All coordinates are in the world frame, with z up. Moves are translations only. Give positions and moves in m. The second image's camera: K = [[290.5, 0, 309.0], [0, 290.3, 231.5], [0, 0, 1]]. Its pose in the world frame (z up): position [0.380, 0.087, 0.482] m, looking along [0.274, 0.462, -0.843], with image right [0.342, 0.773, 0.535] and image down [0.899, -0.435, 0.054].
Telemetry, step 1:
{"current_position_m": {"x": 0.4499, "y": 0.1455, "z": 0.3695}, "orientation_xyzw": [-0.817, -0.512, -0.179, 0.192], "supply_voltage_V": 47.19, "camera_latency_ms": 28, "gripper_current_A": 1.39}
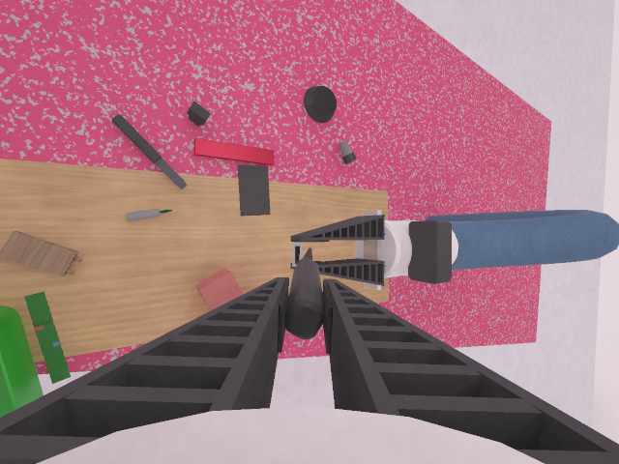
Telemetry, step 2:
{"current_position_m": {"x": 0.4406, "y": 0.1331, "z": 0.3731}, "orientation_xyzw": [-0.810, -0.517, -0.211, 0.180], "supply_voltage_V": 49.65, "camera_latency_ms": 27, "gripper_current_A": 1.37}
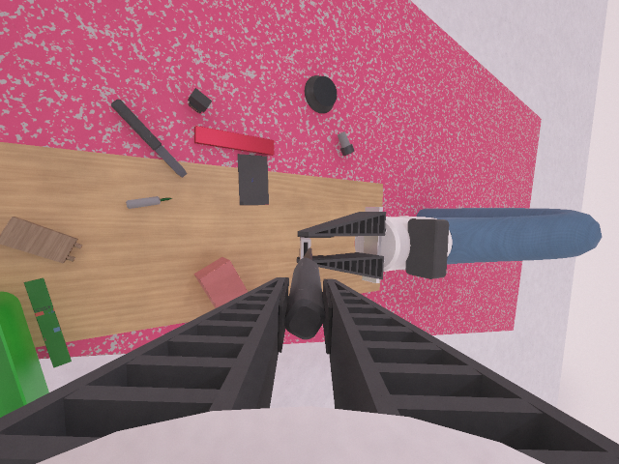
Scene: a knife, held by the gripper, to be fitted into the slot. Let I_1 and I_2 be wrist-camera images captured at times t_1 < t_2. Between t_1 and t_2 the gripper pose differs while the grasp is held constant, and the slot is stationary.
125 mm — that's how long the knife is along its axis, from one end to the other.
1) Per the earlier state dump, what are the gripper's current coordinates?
{"x": 0.4406, "y": 0.1331, "z": 0.3731}

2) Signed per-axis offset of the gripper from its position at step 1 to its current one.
{"x": -0.0093, "y": -0.0124, "z": 0.0036}

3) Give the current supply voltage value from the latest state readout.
49.65 V

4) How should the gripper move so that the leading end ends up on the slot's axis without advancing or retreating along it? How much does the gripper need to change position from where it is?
{"x": 0.0001, "y": 0.0002, "z": 0.0001}
